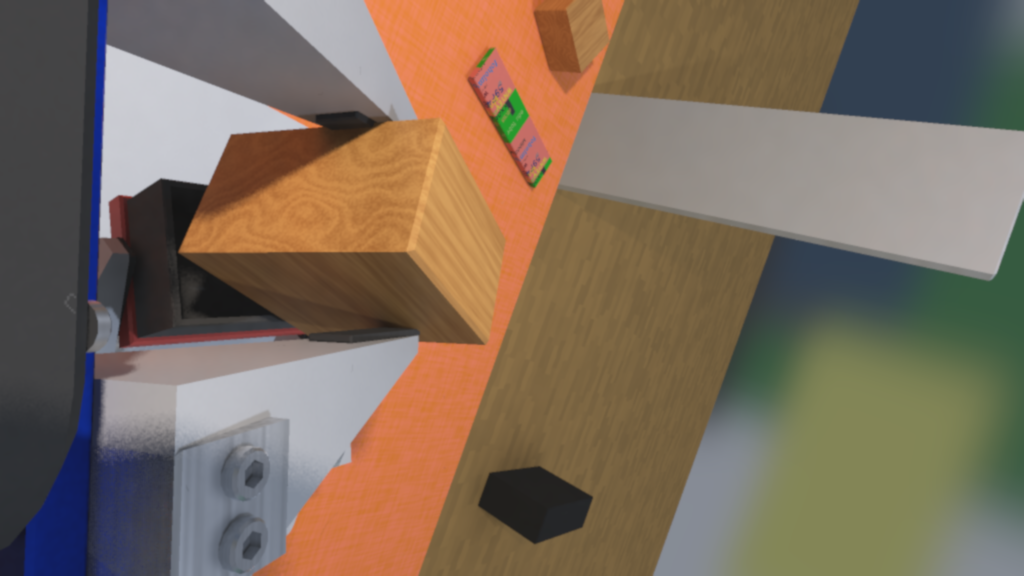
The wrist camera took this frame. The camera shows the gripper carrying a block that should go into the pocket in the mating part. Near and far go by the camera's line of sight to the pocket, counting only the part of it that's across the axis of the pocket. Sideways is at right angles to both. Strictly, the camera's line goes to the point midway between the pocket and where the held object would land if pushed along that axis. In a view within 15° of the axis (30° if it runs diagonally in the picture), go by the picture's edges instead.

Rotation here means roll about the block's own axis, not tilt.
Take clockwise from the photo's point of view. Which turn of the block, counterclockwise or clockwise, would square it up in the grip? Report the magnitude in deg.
Counterclockwise, 24°

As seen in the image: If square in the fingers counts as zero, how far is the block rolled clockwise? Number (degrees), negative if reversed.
24

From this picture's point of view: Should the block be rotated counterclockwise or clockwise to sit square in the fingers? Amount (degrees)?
Counterclockwise, 24°
